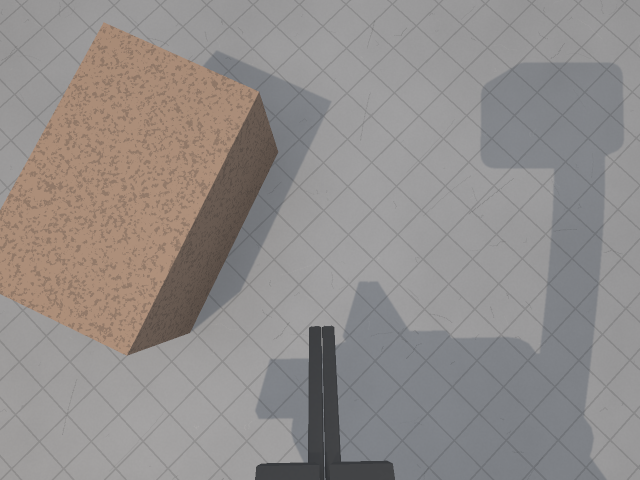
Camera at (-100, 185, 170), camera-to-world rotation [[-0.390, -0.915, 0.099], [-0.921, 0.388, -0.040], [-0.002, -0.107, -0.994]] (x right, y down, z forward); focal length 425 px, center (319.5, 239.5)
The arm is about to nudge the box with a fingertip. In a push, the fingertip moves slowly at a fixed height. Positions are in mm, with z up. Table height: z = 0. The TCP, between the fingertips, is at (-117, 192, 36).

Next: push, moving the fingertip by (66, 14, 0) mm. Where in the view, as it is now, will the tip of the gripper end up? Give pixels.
(201, 172)

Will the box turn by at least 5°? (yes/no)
yes

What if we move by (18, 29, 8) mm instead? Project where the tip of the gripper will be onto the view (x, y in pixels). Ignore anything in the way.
(207, 334)

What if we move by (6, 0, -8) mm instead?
(314, 326)

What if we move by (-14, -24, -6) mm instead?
(408, 355)
